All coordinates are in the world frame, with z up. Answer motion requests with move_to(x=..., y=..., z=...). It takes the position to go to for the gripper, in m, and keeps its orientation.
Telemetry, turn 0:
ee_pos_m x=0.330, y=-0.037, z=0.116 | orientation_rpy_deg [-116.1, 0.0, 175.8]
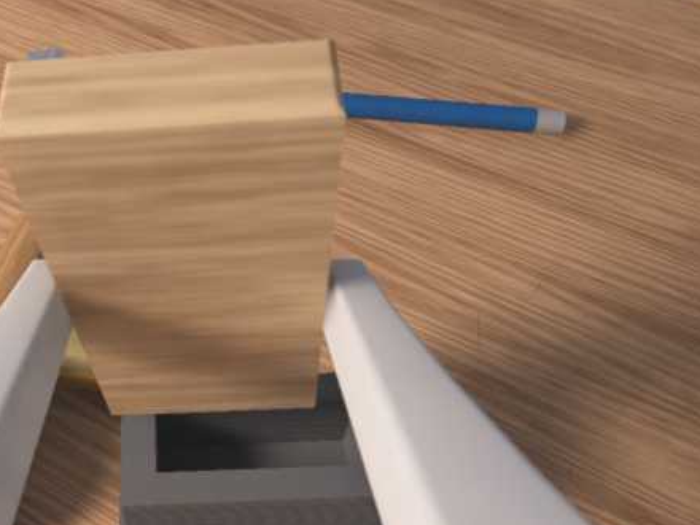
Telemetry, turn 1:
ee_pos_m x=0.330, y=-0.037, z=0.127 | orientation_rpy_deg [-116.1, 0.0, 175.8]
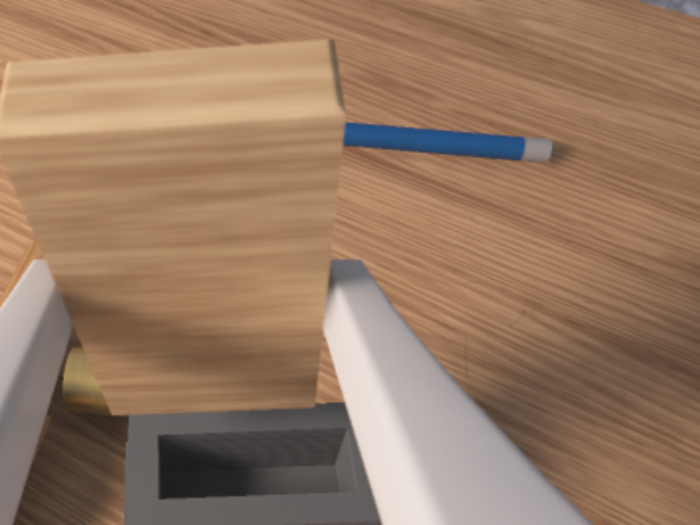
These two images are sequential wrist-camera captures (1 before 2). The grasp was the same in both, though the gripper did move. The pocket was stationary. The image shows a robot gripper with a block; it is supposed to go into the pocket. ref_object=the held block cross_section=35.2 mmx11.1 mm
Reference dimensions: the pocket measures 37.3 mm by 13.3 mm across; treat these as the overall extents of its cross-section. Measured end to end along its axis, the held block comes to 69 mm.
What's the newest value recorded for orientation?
[-116.1, 0.0, 175.8]
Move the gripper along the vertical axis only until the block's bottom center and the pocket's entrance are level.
move_to(x=0.330, y=-0.037, z=0.109)
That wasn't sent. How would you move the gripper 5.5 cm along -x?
move_to(x=0.275, y=-0.037, z=0.127)
